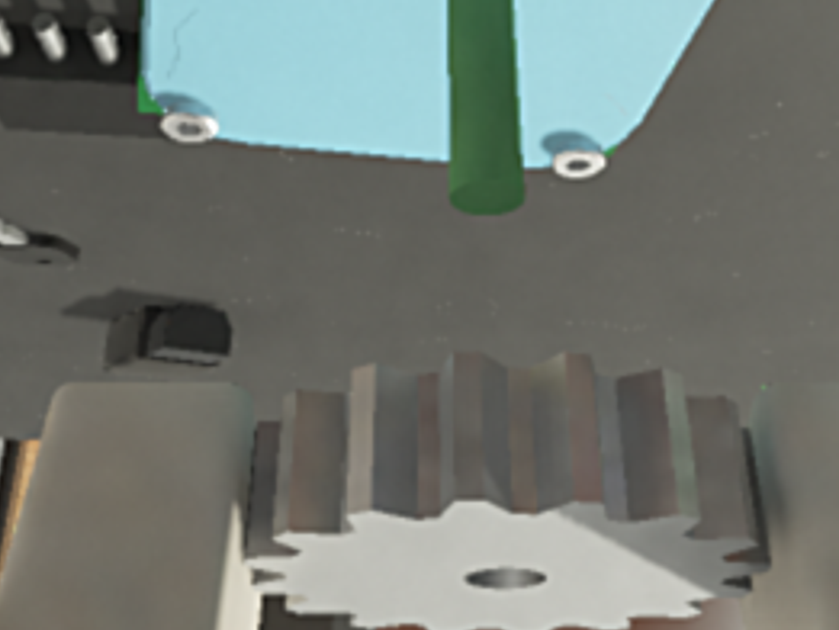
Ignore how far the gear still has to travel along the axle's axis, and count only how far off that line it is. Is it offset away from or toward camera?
Away

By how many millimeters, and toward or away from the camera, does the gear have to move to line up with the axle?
13.6 mm toward the camera.
